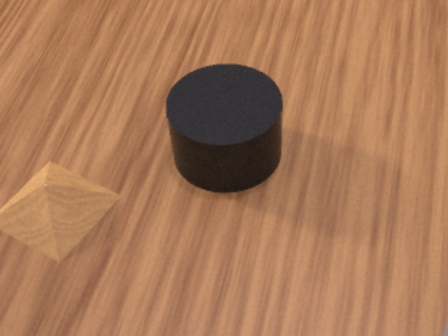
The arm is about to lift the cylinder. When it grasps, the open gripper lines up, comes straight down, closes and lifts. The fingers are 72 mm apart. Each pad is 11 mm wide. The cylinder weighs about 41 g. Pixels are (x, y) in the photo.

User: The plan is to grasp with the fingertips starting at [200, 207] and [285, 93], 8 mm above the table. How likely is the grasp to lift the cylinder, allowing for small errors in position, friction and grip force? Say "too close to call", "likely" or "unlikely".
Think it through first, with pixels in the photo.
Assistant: Way in: clear.
The fingers overlap it by 20 mm from their tips.
Width at the pads: 44 mm
Once gripped, the pads press on it about 10° from head-on.
Weight: about 41 g
Center of mass: [225, 128], 9 mm horizontally from the middle of where it's gripped
The pads can hold that.
Answer: likely
